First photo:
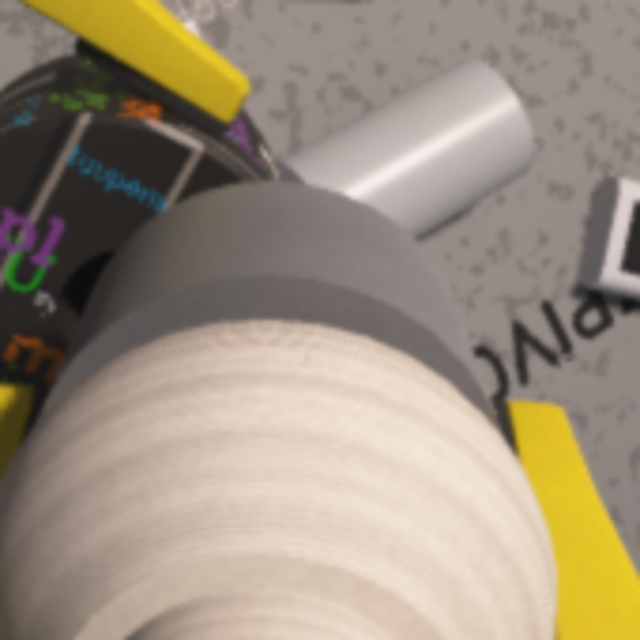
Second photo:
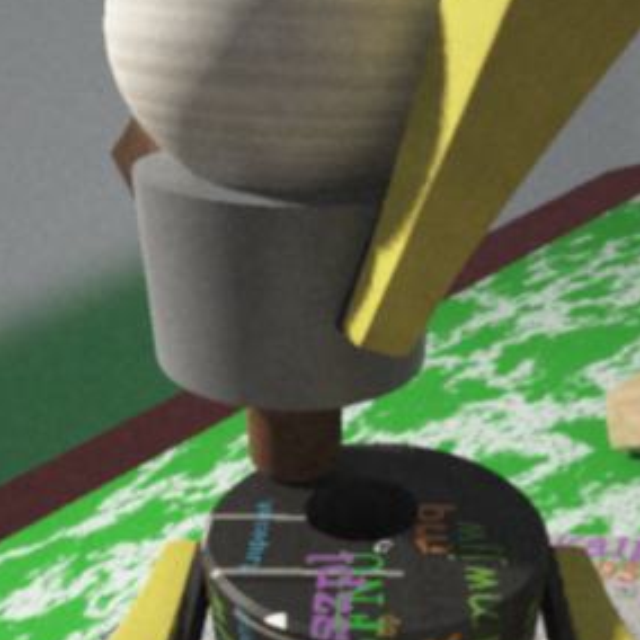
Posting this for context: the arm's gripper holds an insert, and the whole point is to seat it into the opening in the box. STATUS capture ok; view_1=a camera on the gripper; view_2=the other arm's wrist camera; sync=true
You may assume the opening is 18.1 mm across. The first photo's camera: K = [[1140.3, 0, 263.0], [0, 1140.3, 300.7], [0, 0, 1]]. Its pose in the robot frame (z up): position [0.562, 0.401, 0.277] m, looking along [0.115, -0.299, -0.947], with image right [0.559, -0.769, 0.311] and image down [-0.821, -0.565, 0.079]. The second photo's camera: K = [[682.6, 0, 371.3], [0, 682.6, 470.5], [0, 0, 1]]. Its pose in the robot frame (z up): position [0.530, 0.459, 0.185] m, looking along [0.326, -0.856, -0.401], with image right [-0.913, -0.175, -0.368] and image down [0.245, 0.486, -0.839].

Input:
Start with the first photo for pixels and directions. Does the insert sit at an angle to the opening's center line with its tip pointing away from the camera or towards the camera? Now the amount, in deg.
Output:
0 degrees

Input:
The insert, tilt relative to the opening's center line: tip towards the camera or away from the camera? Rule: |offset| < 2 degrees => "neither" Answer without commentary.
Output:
neither

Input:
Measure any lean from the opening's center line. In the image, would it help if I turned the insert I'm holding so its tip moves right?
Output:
No

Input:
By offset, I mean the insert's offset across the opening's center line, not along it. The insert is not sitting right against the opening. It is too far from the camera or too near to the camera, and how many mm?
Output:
Too near to the camera, by 3 mm.

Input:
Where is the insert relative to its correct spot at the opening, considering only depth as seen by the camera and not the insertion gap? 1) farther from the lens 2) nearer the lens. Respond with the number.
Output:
2

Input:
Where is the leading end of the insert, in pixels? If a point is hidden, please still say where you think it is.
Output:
x=273, y=293

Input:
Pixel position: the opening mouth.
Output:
x=129, y=316

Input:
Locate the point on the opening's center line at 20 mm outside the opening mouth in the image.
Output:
x=123, y=390

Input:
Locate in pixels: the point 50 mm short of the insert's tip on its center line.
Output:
x=266, y=521

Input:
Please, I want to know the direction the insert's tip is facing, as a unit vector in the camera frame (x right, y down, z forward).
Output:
[0.02, -0.38, 0.92]

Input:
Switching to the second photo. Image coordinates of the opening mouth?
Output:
x=361, y=508

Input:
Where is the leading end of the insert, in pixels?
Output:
x=295, y=456

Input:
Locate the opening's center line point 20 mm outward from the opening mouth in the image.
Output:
x=361, y=390

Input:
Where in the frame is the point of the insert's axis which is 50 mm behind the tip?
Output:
x=291, y=140

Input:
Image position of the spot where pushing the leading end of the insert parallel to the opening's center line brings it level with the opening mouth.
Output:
x=296, y=464

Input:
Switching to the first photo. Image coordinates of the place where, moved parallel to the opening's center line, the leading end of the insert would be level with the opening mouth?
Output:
x=272, y=288

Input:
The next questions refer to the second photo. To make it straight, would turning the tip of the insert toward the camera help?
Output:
Yes

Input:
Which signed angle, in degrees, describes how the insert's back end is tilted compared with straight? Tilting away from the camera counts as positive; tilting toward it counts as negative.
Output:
-5°
